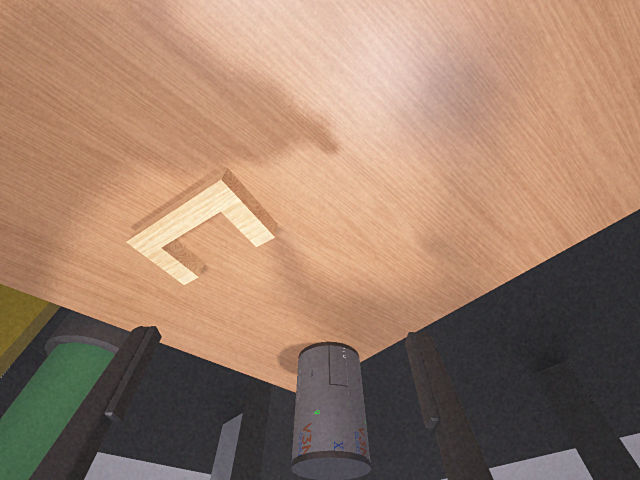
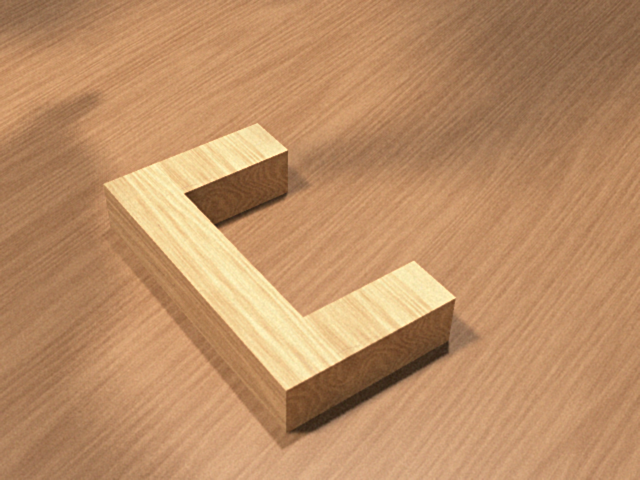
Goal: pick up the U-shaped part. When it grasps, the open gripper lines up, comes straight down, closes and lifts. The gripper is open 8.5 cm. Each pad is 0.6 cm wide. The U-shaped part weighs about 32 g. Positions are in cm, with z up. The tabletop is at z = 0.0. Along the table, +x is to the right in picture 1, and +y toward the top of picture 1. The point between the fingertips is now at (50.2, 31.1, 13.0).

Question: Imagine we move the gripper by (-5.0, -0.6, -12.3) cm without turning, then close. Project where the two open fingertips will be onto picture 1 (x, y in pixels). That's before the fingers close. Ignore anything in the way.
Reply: (165, 178) and (291, 182)

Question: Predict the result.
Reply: It slips out as the fingers close.

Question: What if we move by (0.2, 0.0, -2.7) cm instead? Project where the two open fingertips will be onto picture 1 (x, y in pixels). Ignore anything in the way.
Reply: (191, 274) and (396, 279)

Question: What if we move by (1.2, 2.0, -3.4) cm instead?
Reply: (210, 225) and (426, 231)

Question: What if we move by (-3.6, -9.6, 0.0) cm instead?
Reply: (154, 431) and (309, 434)

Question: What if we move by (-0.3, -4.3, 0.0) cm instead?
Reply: (186, 388) and (381, 391)

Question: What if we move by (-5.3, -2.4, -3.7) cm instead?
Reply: (100, 293) and (273, 297)

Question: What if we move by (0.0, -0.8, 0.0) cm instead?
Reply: (167, 343) and (402, 348)

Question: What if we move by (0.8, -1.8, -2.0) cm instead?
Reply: (211, 314) and (406, 318)
